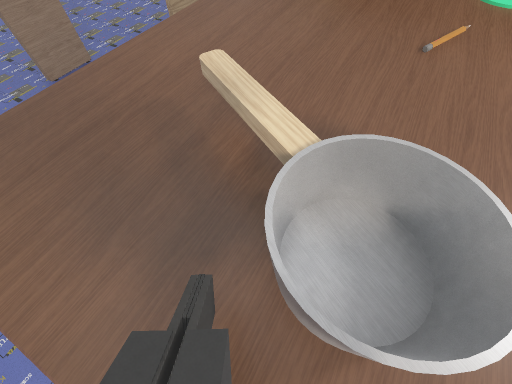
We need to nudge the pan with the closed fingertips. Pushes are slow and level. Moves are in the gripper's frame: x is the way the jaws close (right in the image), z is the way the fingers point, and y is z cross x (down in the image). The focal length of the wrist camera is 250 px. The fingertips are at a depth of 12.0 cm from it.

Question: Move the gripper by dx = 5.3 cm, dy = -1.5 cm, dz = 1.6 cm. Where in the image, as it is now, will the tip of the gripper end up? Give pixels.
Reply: (307, 246)

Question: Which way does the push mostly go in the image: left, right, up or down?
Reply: right

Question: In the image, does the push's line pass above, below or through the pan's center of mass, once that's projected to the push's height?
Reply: Through it

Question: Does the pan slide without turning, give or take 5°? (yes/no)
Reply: yes
